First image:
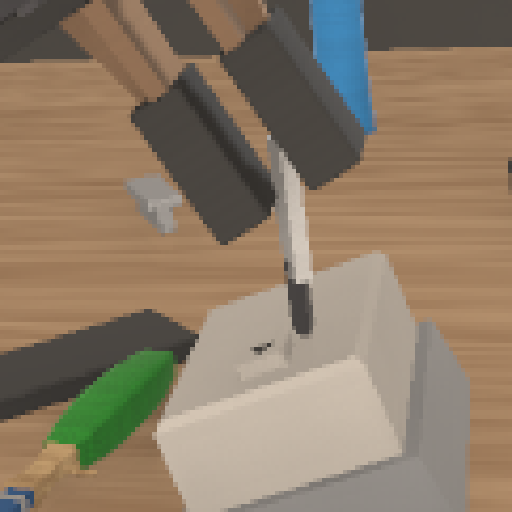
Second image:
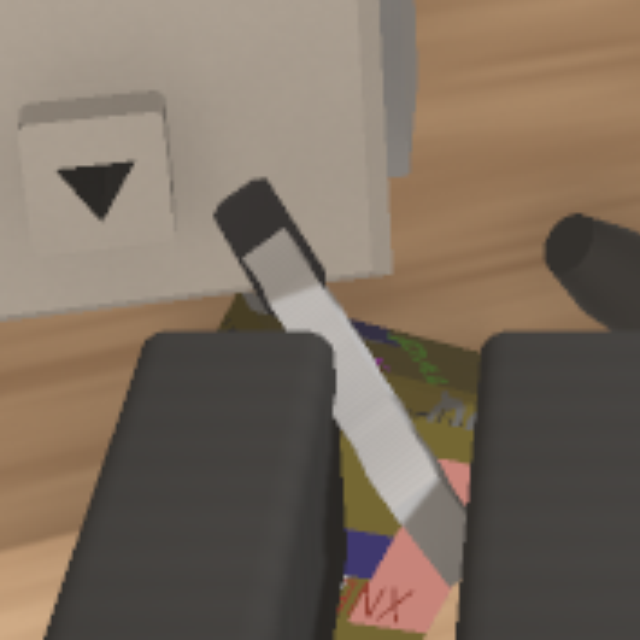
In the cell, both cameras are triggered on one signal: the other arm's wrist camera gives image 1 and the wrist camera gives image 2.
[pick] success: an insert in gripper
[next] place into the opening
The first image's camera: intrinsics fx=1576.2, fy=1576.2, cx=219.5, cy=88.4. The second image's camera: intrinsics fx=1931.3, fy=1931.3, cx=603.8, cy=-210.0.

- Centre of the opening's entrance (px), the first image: (261, 348)
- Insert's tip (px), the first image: (306, 334)
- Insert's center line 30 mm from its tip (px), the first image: (285, 176)
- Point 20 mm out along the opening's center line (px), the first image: (219, 252)
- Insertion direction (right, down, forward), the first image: [0.39, 0.91, 0.16]
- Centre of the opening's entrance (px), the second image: (97, 184)
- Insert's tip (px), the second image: (241, 198)
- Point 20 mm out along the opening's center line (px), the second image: (83, 370)
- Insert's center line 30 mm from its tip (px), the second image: (396, 454)
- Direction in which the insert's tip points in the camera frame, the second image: [-0.45, -0.30, 0.84]
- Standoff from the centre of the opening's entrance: 0.4 mm
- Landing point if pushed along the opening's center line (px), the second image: (241, 194)
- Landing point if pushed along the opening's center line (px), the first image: (307, 336)
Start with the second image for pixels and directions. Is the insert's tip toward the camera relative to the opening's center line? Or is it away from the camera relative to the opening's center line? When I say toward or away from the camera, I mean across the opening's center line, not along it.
Away
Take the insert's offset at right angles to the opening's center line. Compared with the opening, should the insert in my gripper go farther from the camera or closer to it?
It should go closer to the camera.
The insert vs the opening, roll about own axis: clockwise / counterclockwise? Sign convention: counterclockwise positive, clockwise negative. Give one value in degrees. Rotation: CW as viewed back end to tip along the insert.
26
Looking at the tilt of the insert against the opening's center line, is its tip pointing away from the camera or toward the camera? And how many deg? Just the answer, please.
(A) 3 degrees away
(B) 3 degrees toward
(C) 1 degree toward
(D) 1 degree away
A
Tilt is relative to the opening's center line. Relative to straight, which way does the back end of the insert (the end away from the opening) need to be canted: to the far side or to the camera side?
Far side
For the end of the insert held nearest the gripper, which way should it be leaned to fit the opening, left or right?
left
